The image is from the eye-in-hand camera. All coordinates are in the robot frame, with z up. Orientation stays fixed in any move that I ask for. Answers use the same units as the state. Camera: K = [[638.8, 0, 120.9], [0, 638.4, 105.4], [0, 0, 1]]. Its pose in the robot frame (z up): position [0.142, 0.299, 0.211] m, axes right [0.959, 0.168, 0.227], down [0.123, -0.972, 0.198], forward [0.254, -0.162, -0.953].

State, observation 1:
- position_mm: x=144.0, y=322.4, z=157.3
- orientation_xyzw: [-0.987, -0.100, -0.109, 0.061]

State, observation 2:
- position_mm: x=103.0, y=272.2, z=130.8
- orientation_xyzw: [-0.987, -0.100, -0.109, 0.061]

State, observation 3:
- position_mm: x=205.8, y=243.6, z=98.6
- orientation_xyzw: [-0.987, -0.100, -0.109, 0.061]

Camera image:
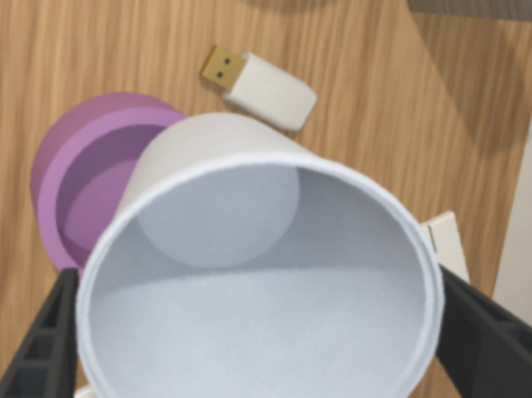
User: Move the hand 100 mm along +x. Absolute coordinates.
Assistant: x=305.8, y=243.6, z=98.6
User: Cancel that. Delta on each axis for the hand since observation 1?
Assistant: x=61.8, y=-78.8, z=-58.7
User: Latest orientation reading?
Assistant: [-0.987, -0.100, -0.109, 0.061]
